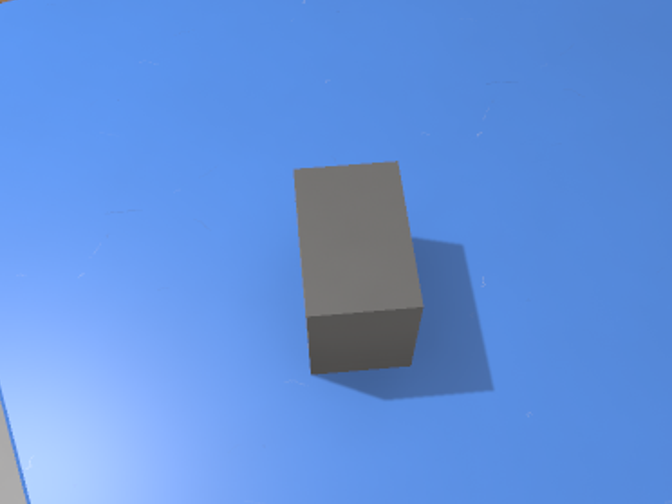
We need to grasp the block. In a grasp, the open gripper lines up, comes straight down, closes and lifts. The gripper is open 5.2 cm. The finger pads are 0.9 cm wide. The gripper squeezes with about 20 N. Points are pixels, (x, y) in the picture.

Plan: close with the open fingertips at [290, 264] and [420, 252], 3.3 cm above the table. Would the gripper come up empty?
No
